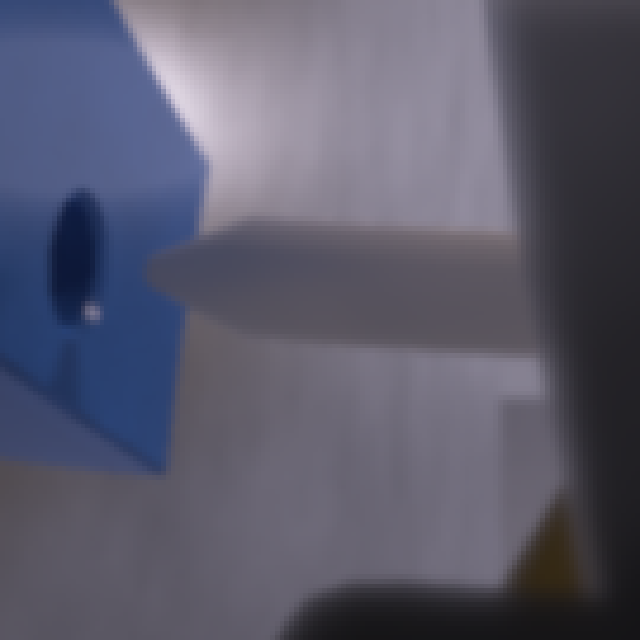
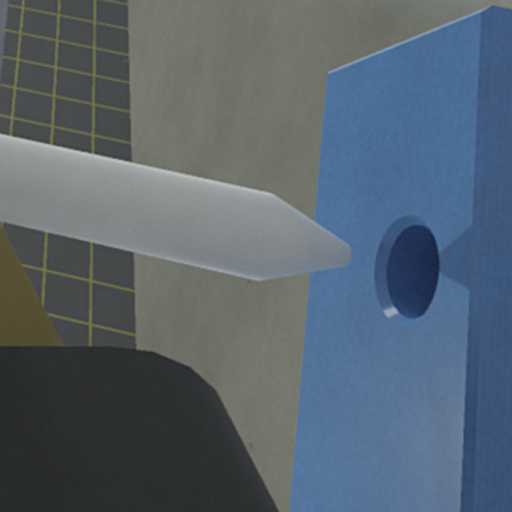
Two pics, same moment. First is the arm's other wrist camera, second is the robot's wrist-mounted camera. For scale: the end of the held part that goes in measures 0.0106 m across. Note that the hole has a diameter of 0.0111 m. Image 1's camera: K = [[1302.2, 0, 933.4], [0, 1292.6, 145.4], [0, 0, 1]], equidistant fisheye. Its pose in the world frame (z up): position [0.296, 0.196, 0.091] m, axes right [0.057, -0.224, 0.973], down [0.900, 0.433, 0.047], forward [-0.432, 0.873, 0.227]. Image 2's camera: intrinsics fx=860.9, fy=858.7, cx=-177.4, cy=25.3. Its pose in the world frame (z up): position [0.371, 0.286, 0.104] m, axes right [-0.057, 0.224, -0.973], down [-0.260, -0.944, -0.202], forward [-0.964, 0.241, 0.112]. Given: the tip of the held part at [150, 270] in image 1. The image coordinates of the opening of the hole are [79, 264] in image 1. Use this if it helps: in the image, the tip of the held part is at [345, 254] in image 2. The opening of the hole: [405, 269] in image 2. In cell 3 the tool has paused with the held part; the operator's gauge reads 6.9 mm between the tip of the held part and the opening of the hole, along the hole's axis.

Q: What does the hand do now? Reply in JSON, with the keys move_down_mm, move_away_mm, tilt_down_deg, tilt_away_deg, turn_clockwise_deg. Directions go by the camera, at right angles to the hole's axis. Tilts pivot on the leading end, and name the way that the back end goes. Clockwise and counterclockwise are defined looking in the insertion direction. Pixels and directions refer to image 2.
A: {"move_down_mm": 0.1, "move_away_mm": 0.1, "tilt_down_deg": 0, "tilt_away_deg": 0, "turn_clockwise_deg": 0}
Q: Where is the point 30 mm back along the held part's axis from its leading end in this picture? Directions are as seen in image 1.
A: [487, 292]
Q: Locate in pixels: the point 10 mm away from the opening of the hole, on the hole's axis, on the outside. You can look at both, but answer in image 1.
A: [182, 271]
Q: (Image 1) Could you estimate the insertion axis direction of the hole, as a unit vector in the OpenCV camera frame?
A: [-0.97, -0.05, -0.23]
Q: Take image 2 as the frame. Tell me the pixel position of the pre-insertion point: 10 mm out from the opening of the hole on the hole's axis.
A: [318, 249]
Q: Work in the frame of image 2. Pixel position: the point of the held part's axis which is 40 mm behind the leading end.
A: [13, 180]
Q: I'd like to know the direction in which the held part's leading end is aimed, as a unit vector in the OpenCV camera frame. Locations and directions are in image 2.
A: [0.97, 0.21, -0.11]
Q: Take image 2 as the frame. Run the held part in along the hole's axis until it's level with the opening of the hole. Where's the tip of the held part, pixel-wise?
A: [405, 268]
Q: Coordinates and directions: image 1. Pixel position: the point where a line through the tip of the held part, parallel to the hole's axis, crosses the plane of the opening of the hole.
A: [80, 265]
